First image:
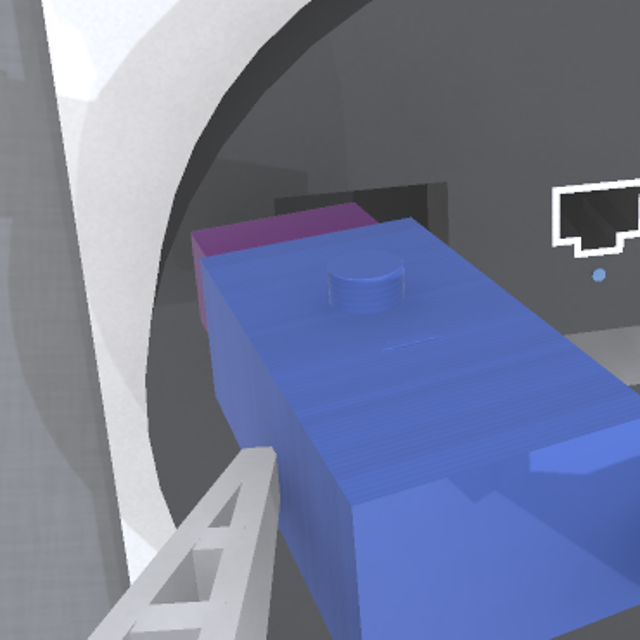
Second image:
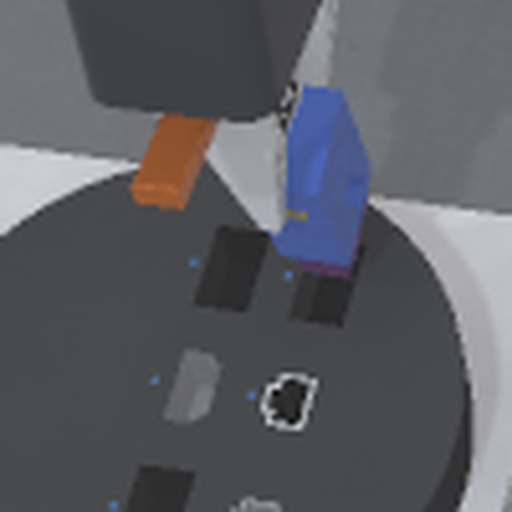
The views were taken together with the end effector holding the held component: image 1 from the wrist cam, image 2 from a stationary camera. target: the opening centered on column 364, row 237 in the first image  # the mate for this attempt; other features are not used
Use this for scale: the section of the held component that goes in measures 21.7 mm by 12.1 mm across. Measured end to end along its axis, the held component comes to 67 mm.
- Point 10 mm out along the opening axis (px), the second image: [321, 260]

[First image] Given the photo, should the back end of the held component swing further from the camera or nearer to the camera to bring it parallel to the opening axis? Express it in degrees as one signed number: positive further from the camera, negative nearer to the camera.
+1

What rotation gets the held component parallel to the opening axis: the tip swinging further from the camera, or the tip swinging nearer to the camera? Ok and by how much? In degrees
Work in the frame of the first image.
1 degree nearer

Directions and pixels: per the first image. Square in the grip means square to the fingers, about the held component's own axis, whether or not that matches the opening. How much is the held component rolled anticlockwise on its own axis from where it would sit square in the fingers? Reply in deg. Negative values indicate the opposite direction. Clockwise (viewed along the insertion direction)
+1
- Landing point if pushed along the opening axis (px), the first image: [276, 248]
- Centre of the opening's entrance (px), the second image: [327, 282]
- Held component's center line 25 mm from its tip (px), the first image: [338, 332]
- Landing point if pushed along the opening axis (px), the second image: [338, 241]
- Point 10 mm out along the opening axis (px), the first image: [374, 267]

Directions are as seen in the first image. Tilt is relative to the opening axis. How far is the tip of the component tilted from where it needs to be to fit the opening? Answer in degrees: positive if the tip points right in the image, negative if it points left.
-13°

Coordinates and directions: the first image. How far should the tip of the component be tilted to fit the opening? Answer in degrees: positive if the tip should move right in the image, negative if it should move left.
+13°
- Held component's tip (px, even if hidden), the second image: [336, 234]
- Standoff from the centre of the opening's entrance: 2.9 mm
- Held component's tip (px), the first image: [276, 257]
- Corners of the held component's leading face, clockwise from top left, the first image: [193, 231], [348, 202], [353, 281], [203, 314]

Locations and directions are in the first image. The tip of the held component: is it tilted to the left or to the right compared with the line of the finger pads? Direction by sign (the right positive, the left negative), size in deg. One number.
-21
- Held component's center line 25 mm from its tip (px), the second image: [321, 200]
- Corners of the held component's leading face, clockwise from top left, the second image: [323, 192], [368, 199], [350, 277], [304, 270]

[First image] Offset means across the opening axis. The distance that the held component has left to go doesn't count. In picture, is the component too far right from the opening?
No

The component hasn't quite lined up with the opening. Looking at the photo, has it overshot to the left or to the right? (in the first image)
It has overshot to the left.
